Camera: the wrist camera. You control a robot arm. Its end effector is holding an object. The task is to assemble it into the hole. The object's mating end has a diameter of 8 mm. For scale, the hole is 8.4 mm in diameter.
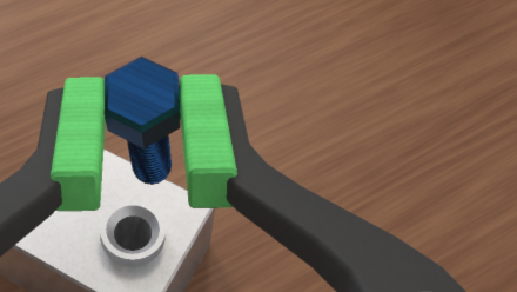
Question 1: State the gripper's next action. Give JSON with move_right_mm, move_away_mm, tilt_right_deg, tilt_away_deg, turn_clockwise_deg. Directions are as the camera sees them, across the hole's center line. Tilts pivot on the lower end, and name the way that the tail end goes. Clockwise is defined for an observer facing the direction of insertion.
{"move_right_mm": -3.7, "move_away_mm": -0.2, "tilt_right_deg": 4, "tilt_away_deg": 11, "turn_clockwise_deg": 0}

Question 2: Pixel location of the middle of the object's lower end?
[151, 166]

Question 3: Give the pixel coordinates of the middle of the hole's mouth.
[132, 229]

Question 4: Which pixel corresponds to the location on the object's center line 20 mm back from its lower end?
[145, 120]

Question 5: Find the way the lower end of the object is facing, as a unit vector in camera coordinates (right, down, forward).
[0.07, 0.57, 0.82]

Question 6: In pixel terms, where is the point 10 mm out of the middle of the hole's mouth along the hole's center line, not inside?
[132, 204]

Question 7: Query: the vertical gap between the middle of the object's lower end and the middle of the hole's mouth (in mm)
24

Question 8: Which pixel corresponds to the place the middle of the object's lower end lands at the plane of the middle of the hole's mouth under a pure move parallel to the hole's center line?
[149, 228]

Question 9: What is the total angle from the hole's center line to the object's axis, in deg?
11
